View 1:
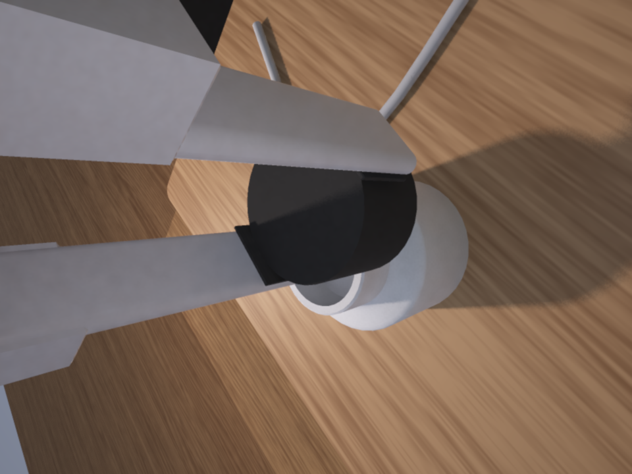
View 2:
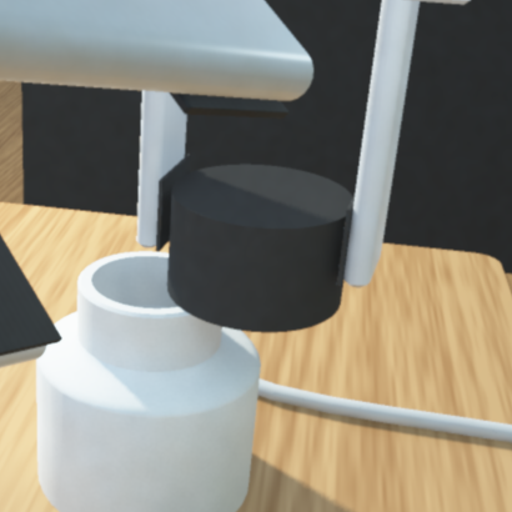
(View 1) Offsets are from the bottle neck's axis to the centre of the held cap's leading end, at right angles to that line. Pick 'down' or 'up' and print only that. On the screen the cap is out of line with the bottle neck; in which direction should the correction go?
down
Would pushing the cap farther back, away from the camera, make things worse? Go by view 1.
No
